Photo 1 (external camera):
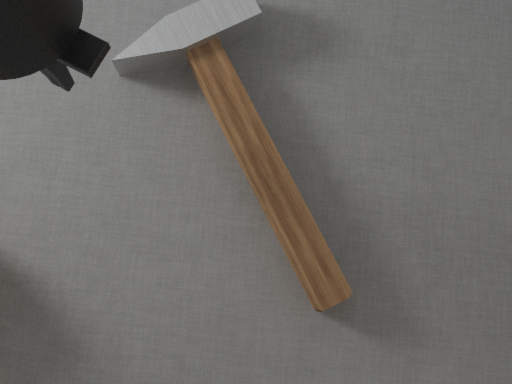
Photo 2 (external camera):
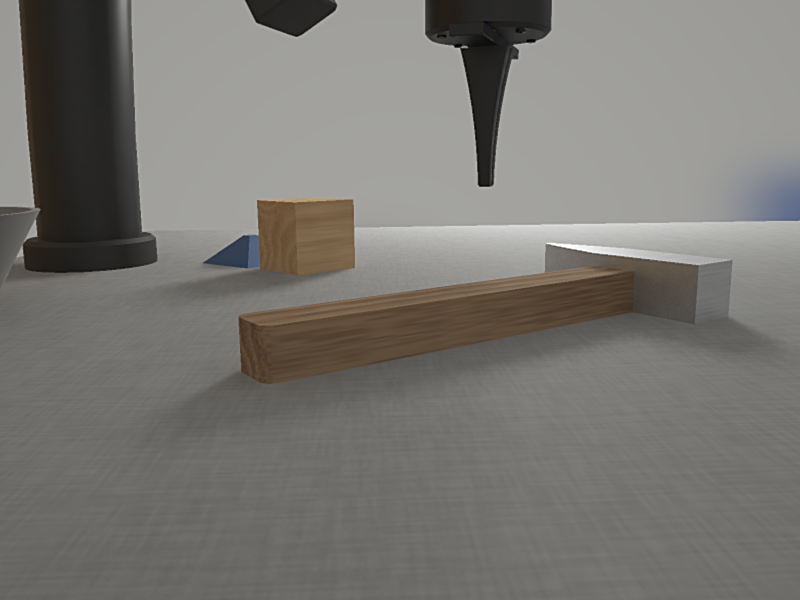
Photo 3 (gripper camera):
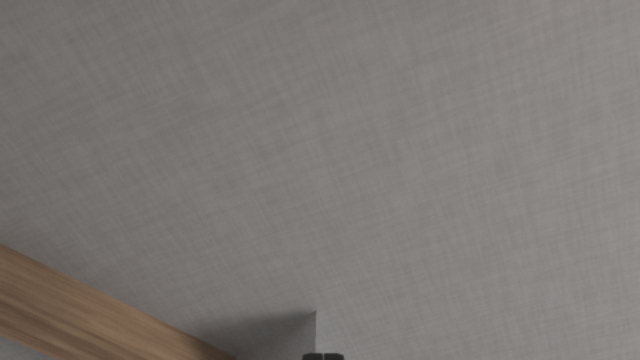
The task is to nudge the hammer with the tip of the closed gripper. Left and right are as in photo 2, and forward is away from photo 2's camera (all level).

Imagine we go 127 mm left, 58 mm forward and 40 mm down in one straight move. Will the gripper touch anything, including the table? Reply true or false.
true
